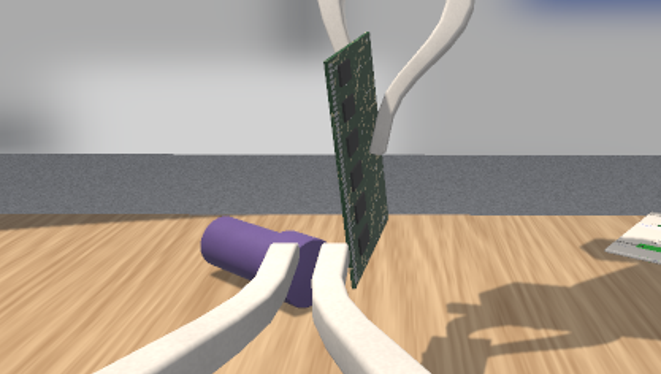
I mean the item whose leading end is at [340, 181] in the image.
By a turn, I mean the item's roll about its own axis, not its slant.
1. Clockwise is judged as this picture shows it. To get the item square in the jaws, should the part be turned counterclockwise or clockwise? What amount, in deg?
14° clockwise
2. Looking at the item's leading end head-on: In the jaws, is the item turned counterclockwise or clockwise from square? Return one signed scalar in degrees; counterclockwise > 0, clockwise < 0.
14
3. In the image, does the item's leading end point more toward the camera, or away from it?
toward
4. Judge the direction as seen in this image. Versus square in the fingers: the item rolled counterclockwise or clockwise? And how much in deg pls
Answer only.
14° counterclockwise
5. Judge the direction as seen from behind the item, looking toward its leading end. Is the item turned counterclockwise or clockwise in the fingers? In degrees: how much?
14° clockwise
